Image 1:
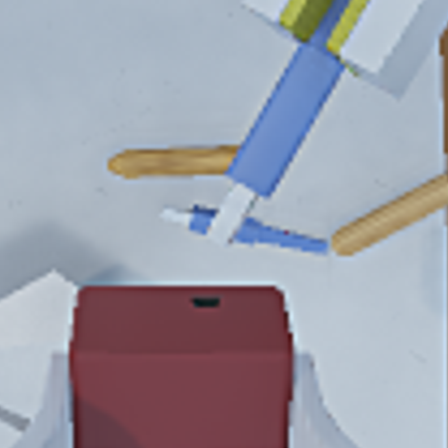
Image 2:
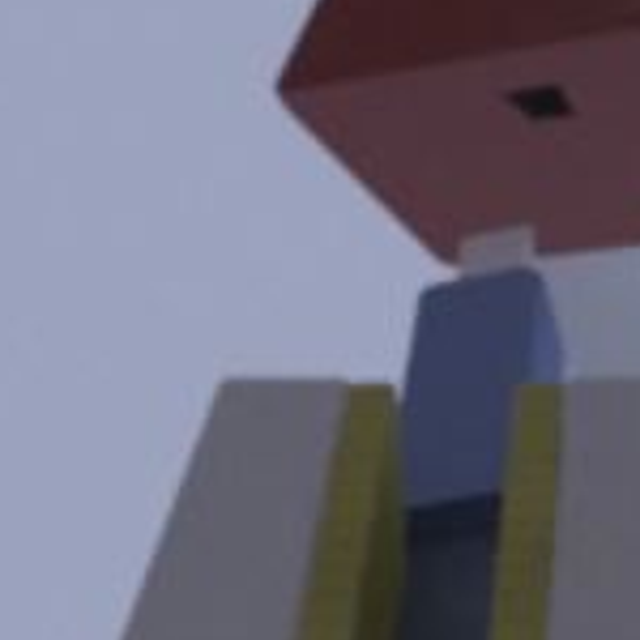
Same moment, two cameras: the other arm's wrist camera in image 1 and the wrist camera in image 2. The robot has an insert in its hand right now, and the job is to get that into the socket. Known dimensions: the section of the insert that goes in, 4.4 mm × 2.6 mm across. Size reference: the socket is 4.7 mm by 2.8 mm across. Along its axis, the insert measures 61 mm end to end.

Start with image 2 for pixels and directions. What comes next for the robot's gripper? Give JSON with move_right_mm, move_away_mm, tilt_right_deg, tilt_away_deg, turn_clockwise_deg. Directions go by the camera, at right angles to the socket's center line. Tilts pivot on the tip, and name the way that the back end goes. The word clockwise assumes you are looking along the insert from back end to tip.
{"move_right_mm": -1.3, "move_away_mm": 0.6, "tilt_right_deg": -7, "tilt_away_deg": 33, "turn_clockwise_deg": -17}
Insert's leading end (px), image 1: (215, 241)
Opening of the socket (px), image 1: (206, 301)
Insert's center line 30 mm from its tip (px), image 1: (309, 79)
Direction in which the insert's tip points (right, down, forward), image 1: [-0.49, 0.87, 0.09]
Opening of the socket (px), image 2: (541, 103)
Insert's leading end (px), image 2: (501, 248)
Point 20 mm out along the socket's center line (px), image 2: (435, 350)
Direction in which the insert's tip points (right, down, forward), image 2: [0.00, -0.46, 0.89]
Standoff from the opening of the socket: 11.7 mm
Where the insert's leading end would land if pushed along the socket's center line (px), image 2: (561, 107)
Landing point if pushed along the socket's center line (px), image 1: (214, 303)

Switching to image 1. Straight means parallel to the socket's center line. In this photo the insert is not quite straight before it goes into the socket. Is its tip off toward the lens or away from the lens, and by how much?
Toward the lens, 18°
